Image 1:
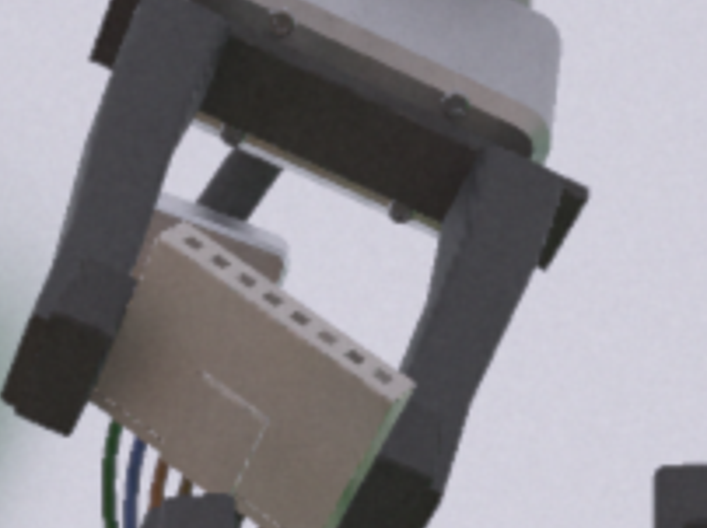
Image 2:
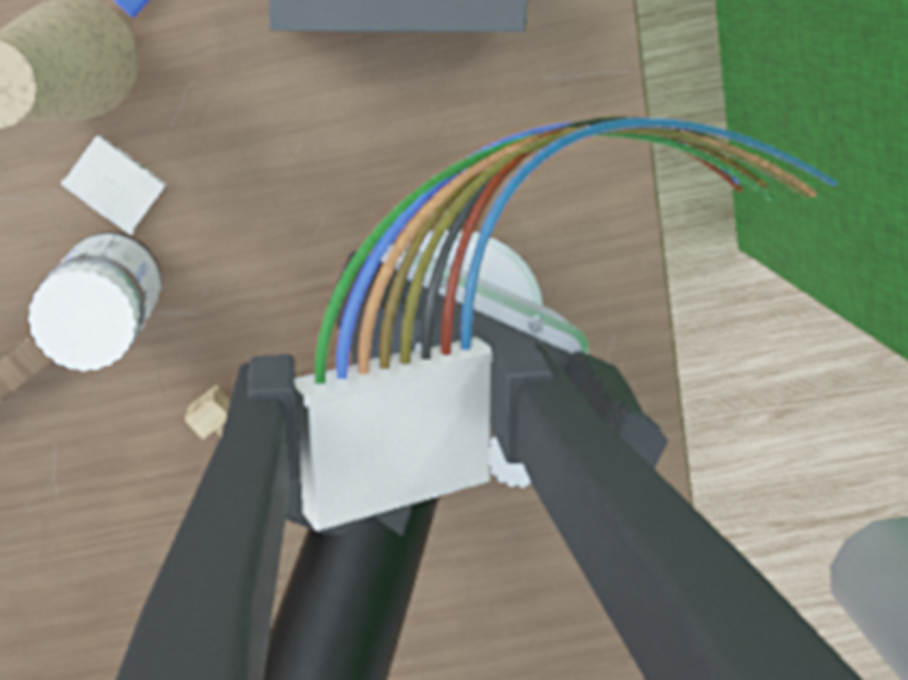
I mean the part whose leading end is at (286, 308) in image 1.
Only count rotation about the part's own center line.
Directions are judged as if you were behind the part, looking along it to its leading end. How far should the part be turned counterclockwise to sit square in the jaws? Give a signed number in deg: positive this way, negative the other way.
-21
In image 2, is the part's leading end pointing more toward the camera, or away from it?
away
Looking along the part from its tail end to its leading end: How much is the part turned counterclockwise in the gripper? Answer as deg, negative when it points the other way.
+21
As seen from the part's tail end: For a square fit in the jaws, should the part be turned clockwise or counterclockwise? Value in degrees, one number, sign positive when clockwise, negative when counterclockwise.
+21
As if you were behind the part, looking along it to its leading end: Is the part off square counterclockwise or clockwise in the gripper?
counterclockwise
